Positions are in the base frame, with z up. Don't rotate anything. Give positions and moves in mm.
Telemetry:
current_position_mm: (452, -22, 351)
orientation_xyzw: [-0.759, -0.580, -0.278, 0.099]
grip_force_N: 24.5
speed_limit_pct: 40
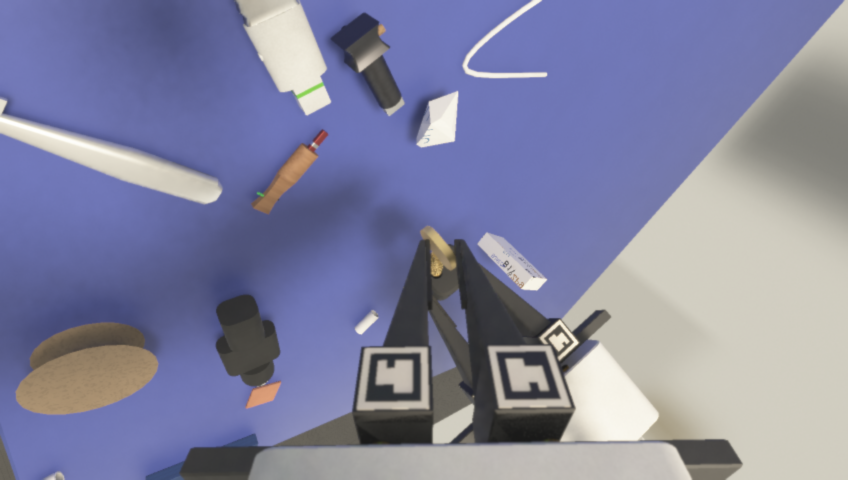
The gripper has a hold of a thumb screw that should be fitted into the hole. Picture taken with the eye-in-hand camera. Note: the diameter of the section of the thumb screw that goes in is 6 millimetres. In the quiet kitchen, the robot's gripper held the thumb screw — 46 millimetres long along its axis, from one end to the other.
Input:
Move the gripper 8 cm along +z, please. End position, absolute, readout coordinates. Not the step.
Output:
(452, -22, 431)
